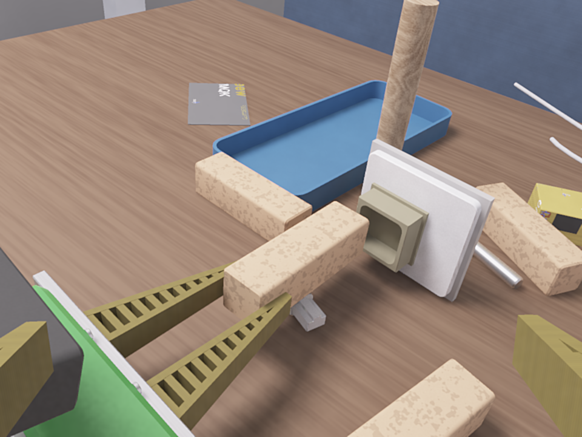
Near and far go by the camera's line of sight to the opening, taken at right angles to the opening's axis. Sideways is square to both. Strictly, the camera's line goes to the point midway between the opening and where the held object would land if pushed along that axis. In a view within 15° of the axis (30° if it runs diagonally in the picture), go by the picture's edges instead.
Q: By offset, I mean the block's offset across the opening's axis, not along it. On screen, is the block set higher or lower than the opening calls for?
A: higher
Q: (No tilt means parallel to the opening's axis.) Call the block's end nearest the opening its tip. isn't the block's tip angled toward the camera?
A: no
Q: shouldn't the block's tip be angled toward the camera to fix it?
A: yes
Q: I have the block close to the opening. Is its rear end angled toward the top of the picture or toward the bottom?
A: Bottom
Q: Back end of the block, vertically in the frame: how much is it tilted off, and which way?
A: 2°, down
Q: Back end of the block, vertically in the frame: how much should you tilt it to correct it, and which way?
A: 2°, up
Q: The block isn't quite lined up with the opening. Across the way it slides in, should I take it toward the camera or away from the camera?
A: toward
